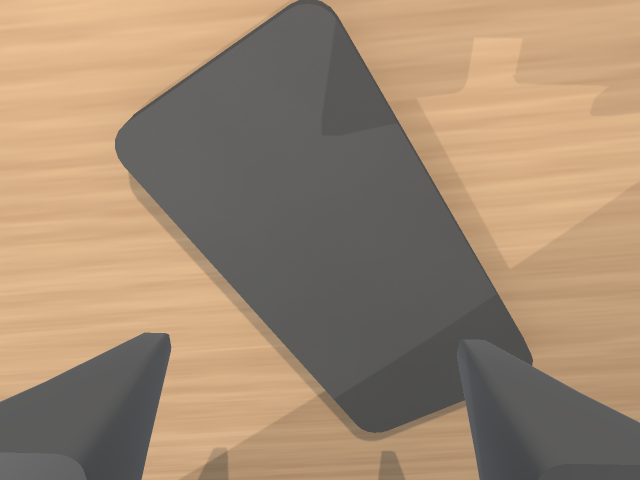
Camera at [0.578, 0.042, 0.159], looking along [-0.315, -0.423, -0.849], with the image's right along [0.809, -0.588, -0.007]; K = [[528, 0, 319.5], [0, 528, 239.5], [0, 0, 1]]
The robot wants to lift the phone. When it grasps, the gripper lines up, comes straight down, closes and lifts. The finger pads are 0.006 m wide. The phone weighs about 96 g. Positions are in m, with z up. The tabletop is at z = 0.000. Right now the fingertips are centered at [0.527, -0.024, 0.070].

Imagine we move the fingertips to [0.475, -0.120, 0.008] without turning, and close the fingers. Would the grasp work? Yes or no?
No
